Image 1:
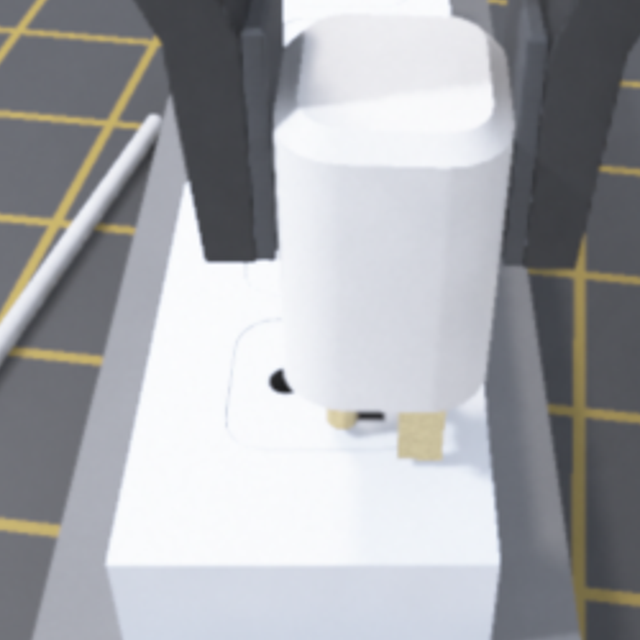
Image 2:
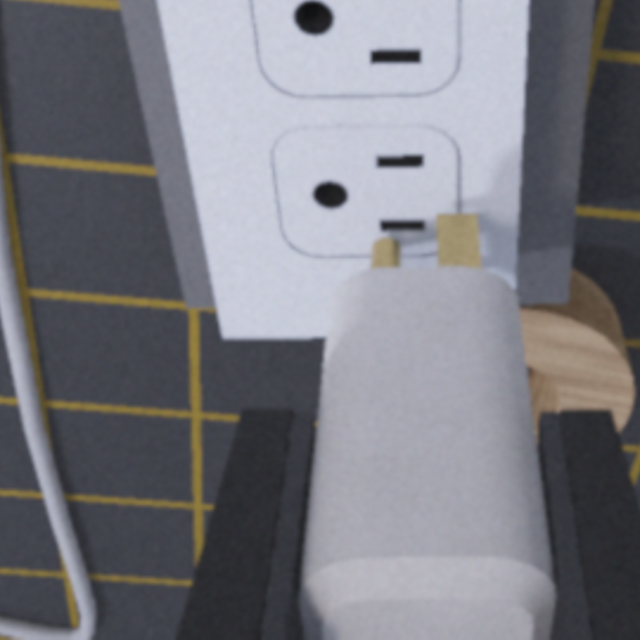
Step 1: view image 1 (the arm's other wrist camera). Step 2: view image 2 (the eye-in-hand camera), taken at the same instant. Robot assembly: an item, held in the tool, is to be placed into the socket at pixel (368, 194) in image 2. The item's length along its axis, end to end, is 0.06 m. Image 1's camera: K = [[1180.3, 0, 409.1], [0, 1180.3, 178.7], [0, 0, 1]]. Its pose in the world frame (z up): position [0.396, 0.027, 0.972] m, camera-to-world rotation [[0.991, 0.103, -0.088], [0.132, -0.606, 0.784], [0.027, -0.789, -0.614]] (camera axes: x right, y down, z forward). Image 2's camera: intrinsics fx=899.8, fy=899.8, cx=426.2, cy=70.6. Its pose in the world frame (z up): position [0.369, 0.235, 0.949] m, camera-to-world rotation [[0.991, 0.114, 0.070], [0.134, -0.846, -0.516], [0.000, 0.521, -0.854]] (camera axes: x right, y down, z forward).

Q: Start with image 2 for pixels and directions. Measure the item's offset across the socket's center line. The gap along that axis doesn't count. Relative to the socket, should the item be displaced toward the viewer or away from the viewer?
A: Toward the viewer
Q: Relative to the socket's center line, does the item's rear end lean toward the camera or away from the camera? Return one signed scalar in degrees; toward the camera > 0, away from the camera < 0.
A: -1
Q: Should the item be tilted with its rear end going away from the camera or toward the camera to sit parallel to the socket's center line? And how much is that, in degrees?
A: toward, 1 deg
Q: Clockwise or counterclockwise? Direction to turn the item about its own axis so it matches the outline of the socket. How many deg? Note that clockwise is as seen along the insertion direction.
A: counterclockwise, 1 deg
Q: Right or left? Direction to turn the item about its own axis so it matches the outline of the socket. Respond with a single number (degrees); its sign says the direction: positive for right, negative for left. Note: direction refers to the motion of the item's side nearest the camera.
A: -1
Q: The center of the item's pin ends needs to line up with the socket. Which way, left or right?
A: left
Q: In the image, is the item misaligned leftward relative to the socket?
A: No
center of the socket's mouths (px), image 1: (326, 380)
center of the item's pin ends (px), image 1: (382, 420)
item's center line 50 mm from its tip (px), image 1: (392, 140)
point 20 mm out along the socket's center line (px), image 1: (323, 282)
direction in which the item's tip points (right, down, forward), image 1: [-0.04, 0.78, 0.63]
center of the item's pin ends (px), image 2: (423, 245)
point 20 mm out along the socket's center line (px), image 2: (360, 288)
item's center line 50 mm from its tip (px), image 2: (426, 560)
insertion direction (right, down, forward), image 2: [0.00, -0.52, 0.85]
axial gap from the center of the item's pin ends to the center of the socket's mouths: 1.8 mm
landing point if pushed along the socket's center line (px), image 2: (423, 238)
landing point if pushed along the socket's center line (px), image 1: (382, 428)
